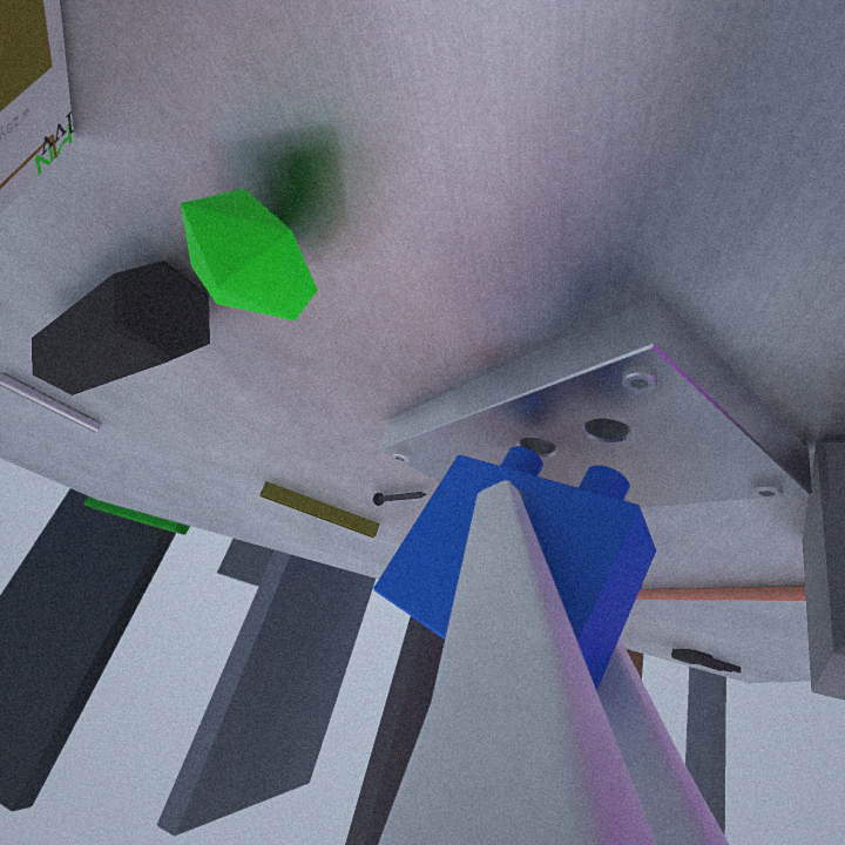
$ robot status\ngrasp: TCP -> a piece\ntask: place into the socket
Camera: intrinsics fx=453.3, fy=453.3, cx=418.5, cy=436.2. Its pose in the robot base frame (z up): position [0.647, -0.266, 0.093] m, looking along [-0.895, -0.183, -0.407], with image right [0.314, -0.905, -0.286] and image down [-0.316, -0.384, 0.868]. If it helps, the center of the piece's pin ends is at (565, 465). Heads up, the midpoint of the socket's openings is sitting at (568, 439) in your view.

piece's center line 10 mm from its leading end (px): (544, 505)
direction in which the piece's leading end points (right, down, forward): [0.53, -0.78, 0.32]
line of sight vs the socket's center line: 62°
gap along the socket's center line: 7.3 mm
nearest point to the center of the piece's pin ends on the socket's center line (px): (563, 470)
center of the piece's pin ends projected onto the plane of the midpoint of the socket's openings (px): (571, 434)
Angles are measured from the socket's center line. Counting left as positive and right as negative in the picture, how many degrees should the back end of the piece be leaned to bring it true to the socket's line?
-16°
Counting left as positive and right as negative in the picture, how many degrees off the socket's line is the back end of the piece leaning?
16°
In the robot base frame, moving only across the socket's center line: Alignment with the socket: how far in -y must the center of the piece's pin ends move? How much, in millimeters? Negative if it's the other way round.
1.2
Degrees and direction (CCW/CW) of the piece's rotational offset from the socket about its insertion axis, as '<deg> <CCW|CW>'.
21 CW
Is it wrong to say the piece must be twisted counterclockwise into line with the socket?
No
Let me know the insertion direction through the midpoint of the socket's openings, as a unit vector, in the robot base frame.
[0.00, 0.00, -1.00]
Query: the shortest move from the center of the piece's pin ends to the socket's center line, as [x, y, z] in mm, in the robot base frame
[-2.4, -1.2, 0.0]
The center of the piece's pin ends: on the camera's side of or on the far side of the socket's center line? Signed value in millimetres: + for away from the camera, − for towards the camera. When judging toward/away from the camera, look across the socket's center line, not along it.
-2.6
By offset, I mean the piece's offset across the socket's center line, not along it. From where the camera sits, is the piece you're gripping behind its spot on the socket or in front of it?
In front
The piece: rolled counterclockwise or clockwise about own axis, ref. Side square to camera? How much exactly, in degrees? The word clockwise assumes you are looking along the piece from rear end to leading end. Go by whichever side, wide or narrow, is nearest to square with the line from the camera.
counterclockwise, 30°
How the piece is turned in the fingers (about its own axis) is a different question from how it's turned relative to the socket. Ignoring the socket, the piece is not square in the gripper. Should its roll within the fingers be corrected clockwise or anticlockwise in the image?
Anticlockwise
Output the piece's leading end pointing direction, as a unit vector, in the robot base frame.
[0.13, -0.24, -0.96]
